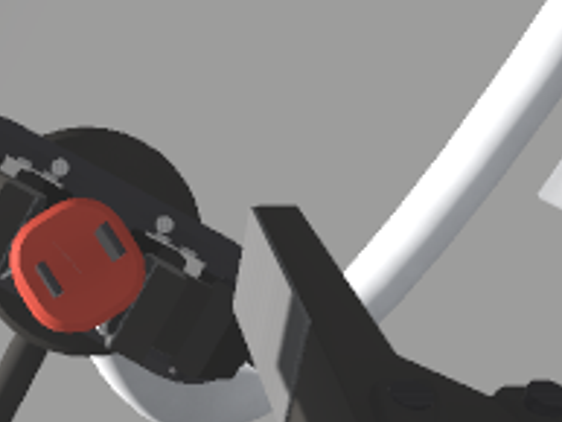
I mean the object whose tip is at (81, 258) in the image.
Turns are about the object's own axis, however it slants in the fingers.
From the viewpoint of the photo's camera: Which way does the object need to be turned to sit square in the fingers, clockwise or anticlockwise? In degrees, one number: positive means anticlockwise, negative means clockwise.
+29
